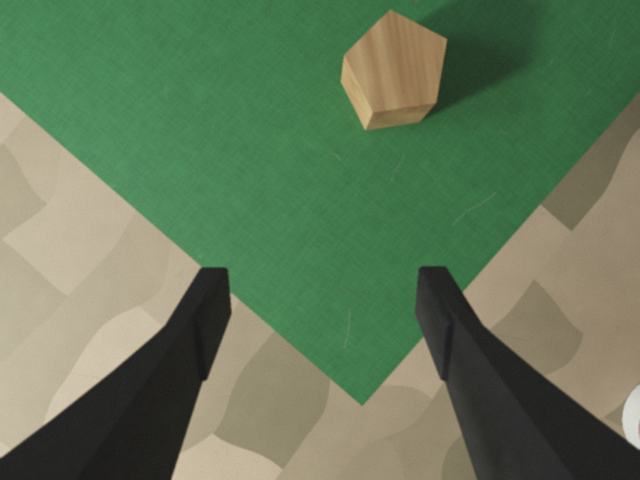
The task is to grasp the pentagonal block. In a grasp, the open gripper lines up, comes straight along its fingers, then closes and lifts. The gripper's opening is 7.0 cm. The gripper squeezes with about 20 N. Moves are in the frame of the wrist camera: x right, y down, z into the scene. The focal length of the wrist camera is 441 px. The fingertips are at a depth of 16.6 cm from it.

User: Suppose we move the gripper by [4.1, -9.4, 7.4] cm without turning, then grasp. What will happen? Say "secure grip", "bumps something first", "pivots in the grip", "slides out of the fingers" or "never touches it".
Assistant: never touches it

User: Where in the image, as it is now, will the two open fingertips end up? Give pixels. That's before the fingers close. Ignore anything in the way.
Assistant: [332, 102] and [460, 102]

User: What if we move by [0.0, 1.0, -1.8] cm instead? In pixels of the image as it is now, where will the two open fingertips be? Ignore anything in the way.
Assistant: [219, 326] and [428, 326]

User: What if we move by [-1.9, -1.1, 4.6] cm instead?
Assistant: [210, 257] and [355, 257]

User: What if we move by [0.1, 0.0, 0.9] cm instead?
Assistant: [237, 288] and [412, 288]

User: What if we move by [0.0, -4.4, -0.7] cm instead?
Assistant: [226, 173] and [420, 172]
